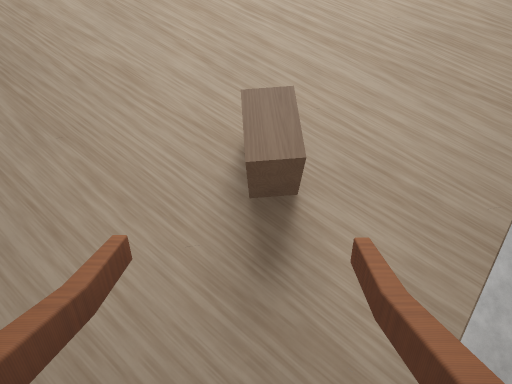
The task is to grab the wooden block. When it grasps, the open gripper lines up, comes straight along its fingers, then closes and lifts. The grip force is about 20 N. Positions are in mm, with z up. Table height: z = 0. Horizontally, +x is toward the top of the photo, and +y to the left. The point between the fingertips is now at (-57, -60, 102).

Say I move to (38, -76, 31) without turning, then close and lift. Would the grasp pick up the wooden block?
Yes.
